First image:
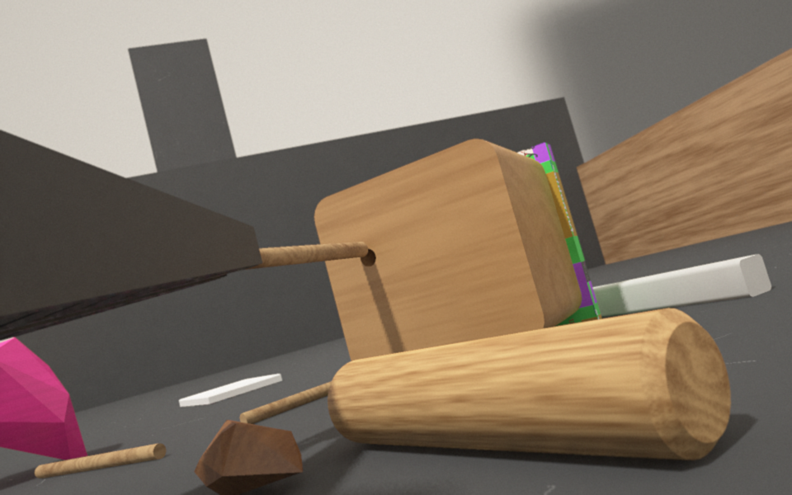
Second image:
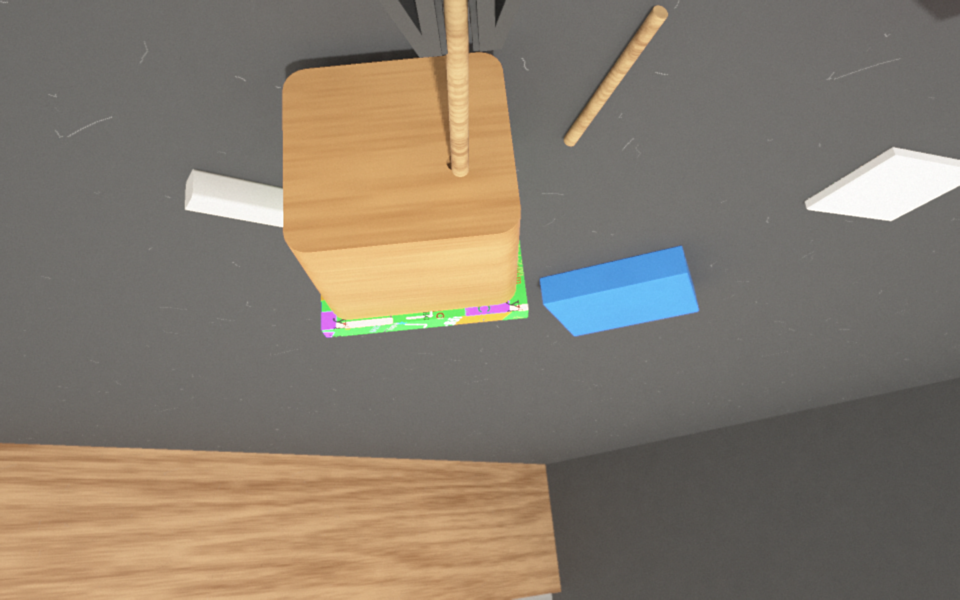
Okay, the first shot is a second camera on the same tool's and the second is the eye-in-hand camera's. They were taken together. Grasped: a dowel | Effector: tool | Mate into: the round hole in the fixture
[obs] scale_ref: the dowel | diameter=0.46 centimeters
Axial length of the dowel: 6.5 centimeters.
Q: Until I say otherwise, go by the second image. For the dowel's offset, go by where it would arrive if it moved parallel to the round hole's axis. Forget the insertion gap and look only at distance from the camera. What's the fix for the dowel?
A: Move it away from the camera.

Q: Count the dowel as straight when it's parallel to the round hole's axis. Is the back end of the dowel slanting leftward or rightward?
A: It slants rightward.

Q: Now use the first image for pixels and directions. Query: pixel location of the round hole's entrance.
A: (368, 257)

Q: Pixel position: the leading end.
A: (361, 249)

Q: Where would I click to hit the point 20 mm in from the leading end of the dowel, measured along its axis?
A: (321, 252)

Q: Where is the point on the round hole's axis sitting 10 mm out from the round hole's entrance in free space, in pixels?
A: (350, 259)

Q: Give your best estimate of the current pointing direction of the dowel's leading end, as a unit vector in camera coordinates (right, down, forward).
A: [0.50, -0.06, 0.87]

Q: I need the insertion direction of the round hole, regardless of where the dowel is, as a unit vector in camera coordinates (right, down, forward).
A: [0.46, -0.05, 0.88]

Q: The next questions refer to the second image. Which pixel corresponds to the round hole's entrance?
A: (456, 162)

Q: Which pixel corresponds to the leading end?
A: (460, 169)

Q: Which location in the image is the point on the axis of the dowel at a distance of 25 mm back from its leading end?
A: (458, 113)

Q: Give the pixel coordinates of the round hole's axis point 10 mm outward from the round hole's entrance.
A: (454, 141)

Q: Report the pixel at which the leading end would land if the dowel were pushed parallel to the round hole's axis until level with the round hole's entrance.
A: (460, 171)

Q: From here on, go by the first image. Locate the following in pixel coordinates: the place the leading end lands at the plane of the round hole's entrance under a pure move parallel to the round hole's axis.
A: (363, 249)
